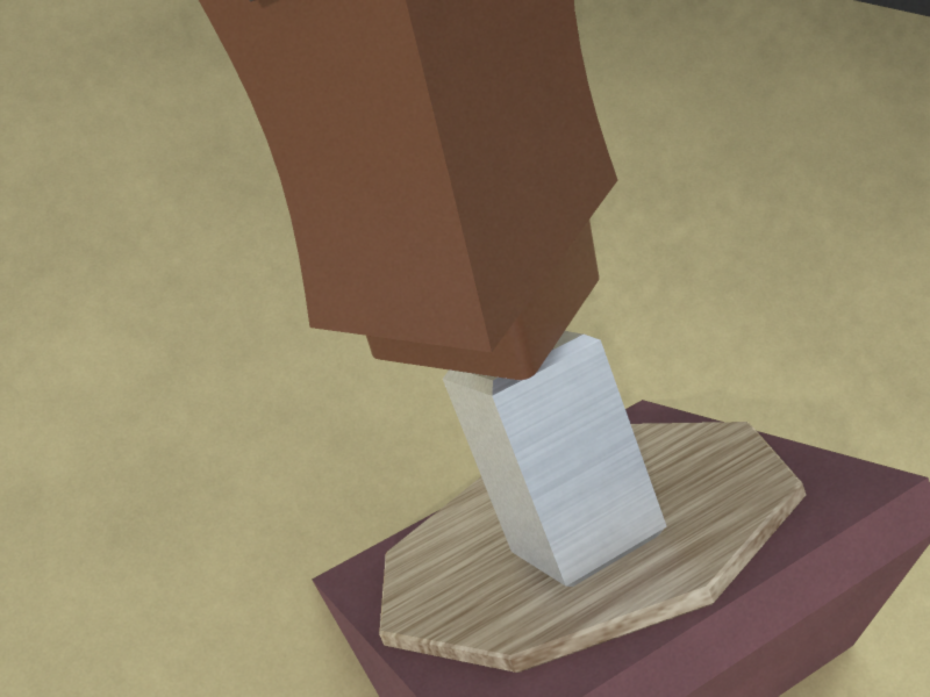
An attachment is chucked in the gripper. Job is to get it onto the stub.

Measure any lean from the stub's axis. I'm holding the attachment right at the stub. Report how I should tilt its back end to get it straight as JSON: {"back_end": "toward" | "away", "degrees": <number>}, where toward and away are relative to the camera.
{"back_end": "away", "degrees": 20}

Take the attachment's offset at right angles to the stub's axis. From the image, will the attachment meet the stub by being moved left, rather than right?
No

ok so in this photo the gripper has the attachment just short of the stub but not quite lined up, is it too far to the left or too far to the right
too far to the left

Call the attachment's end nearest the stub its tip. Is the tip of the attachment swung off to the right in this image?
No.

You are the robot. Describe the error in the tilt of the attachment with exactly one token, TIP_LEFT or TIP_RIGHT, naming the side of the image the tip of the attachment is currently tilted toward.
TIP_LEFT

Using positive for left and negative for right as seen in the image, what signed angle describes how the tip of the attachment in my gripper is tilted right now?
6°

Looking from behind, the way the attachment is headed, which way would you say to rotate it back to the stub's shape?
Clockwise.

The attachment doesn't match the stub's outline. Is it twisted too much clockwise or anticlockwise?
anticlockwise
